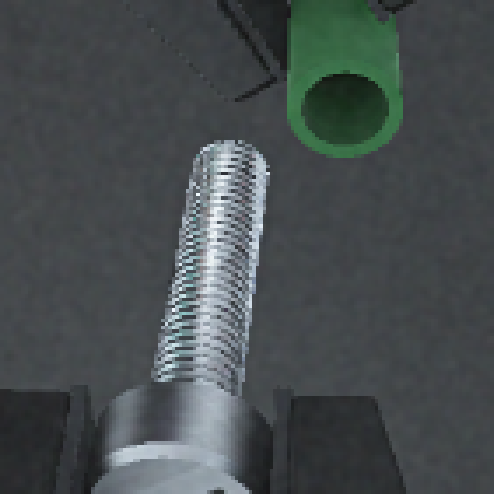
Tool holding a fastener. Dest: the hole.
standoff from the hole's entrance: 1.02 cm
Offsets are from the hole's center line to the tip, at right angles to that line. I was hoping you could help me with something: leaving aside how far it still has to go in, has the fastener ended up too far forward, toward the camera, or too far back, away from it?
back
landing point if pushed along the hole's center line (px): (235, 114)
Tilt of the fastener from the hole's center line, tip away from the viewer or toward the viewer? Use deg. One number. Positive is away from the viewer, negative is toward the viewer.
0
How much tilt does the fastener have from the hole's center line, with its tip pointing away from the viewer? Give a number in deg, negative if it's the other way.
0
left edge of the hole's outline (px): (301, 108)
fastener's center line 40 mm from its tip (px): (186, 446)
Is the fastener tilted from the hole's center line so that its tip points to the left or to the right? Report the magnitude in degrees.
right, 2 deg
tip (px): (231, 168)
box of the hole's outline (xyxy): [301, 72, 388, 145]
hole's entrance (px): (345, 109)
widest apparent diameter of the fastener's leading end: 74 px
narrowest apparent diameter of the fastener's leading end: 59 px
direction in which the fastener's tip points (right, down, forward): [0.07, -0.43, 0.90]
